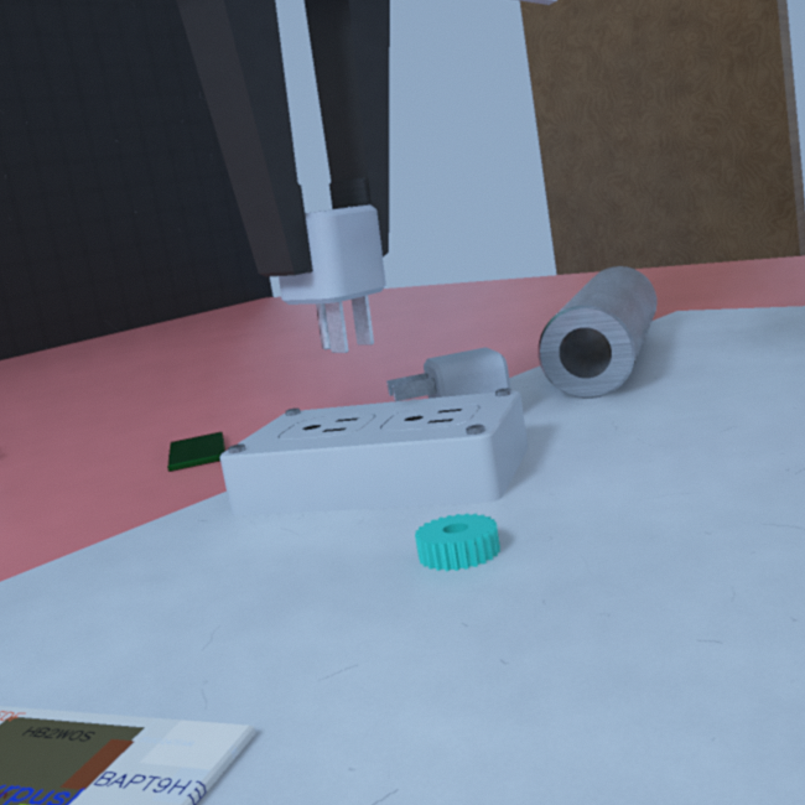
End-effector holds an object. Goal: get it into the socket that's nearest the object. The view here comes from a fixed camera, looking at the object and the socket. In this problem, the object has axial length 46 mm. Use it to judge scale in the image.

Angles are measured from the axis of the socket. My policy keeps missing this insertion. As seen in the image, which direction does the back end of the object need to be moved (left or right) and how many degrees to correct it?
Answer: Left, 2 degrees
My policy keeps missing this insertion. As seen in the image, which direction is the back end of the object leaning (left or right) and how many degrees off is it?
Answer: Right, 2 degrees
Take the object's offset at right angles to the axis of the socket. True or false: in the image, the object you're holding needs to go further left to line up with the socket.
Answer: True
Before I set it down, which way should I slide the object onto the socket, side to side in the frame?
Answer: Left
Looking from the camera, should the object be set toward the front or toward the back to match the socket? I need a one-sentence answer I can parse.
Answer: It should be set toward the back.
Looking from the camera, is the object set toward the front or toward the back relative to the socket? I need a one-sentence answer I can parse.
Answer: It is set toward the front.
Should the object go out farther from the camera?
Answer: Yes
